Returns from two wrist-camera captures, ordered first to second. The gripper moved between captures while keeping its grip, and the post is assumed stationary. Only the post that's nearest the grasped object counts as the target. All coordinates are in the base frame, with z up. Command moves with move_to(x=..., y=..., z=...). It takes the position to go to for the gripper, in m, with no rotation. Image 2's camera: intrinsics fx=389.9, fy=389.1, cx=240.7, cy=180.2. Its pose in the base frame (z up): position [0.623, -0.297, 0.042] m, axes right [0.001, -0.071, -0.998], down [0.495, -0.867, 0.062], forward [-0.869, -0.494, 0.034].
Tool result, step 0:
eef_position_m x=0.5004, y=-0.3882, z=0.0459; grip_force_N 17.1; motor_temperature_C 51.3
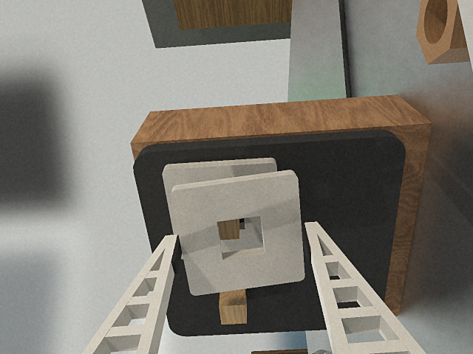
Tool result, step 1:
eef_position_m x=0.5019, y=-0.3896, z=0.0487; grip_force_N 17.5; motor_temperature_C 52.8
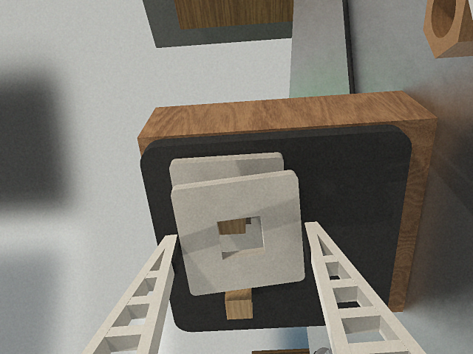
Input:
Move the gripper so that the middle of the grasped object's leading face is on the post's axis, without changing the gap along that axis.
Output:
move_to(x=0.5019, y=-0.3892, z=0.0530)
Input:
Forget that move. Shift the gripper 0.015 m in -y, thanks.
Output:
move_to(x=0.5019, y=-0.4046, z=0.0487)
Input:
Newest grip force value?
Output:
17.5 N
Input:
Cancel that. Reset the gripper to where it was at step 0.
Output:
move_to(x=0.5004, y=-0.3882, z=0.0459)
